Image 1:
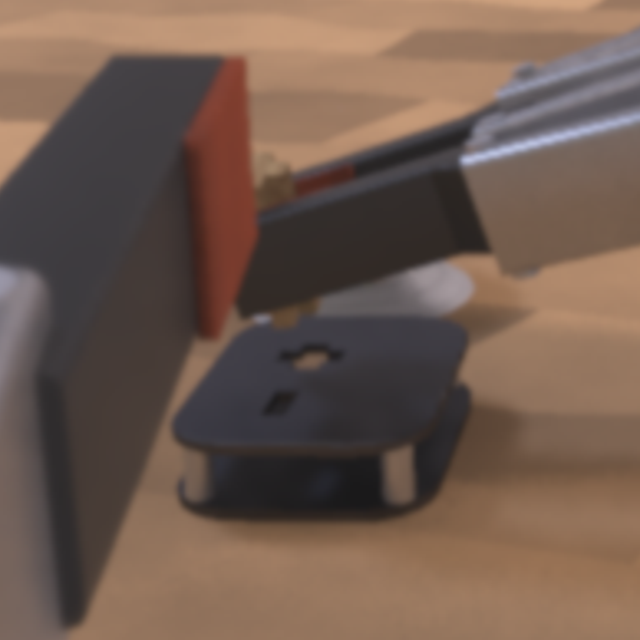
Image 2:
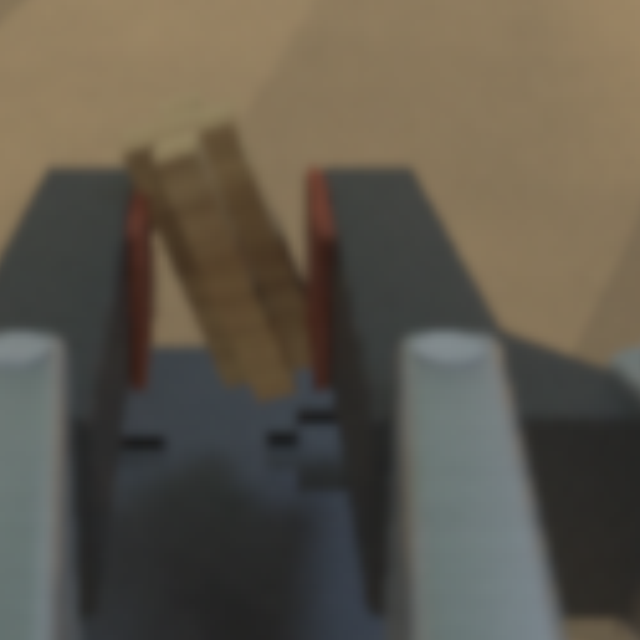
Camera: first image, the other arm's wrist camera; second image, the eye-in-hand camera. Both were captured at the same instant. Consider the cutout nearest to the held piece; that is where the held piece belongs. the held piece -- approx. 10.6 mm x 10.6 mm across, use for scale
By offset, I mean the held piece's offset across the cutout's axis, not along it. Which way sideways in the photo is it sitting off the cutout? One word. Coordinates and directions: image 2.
left
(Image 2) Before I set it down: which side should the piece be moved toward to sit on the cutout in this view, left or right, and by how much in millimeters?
Right, 4.7 millimeters
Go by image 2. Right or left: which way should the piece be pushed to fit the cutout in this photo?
It should be pushed to the right.
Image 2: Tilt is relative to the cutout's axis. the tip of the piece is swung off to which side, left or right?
right
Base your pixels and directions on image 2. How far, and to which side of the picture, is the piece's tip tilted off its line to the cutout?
17.6° to the right
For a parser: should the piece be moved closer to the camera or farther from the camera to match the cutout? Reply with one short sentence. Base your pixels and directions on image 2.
It should be moved closer to the camera.
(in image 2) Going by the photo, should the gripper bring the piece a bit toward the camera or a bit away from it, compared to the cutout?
A bit toward the camera, 1.6 mm.
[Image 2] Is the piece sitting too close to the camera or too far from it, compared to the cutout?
Too far
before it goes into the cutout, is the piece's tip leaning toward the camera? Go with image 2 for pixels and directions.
yes
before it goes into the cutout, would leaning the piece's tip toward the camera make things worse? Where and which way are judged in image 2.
yes
